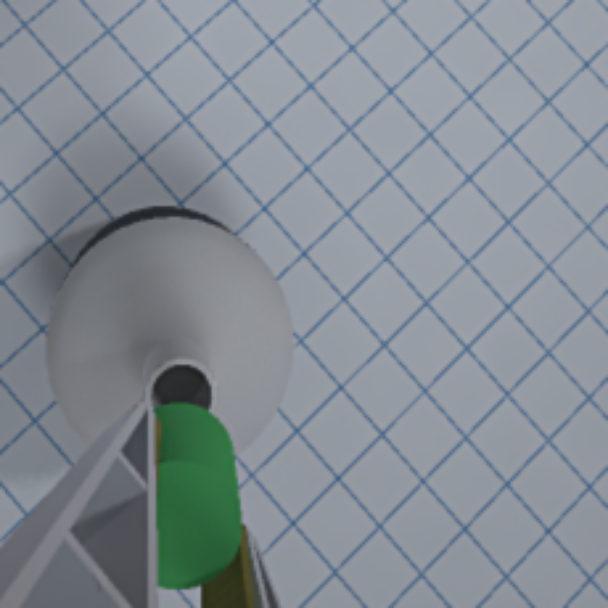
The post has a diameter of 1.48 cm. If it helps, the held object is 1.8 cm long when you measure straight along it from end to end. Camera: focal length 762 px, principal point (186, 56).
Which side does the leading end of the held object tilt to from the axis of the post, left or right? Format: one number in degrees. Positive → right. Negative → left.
5
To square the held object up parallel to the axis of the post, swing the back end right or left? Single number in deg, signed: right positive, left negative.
5
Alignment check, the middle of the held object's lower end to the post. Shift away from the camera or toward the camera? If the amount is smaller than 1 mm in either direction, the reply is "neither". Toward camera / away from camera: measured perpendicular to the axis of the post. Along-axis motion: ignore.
Toward
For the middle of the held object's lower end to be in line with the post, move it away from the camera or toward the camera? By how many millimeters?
Toward, 2.2 mm
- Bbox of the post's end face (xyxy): [144, 357, 218, 435]
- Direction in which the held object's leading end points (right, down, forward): [0.00, 0.00, 1.00]
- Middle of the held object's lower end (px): (179, 457)
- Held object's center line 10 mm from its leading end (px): (178, 491)
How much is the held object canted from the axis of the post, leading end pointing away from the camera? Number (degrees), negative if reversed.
-6
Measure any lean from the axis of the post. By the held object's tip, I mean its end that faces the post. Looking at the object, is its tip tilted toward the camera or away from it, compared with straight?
toward
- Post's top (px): (181, 396)
